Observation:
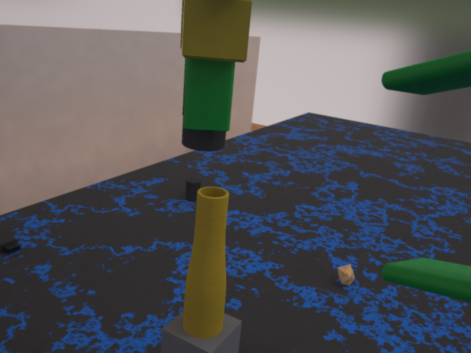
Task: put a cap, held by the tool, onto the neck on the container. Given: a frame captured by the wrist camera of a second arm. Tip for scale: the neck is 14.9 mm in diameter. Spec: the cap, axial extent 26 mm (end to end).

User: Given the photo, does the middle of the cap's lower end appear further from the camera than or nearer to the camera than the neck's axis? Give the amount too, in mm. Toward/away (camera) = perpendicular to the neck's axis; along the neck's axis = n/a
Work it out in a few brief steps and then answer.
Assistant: Bottom at [203, 144], neck at [213, 192]
Gap along the axis ≈ 22.2 mm
Pushed straight on, it lands at [200, 189]
Its miss has a component of 1.5 px further from the camera
Scale that way ≈ 0.78 px/mm
Offset = 1.5 / 0.78 = 1.9 mm
Final answer: further, 1.9 mm
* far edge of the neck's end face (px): [213, 186]
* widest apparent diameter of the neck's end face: 32 px
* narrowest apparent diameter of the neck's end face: 12 px
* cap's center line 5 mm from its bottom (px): [204, 134]
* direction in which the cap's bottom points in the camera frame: [-0.10, 0.93, 0.37]
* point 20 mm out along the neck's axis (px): [216, 151]
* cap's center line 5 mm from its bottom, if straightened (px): [204, 133]
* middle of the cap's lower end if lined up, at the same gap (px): [216, 146]
